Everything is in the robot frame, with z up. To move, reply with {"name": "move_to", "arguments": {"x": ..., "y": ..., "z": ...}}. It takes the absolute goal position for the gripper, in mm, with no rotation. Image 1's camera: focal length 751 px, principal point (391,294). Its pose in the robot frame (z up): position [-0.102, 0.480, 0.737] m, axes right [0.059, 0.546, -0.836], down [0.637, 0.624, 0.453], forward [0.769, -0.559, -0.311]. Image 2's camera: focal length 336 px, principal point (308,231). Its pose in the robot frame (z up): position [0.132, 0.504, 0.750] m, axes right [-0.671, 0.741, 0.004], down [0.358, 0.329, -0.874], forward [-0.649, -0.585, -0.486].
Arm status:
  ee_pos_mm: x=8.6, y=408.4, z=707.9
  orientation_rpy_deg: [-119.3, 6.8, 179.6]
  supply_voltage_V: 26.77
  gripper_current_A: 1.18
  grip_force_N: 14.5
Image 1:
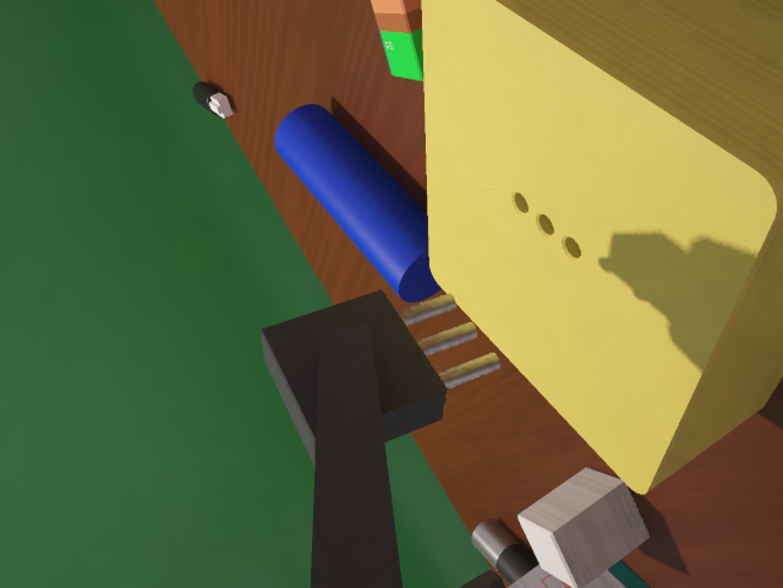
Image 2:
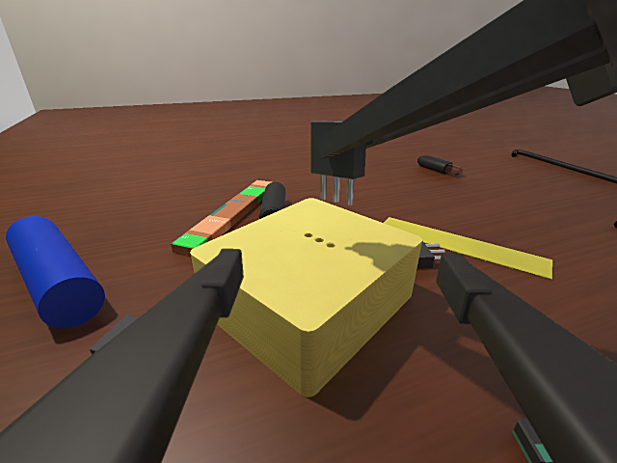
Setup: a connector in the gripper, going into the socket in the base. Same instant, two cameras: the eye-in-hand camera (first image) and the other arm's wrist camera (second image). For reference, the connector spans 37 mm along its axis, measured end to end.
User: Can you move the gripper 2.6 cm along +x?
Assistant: {"name": "move_to", "arguments": {"x": 34.6, "y": 408.4, "z": 707.9}}

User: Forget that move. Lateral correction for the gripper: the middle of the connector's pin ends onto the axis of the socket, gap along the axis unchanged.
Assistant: {"name": "move_to", "arguments": {"x": 6.7, "y": 396.9, "z": 707.9}}
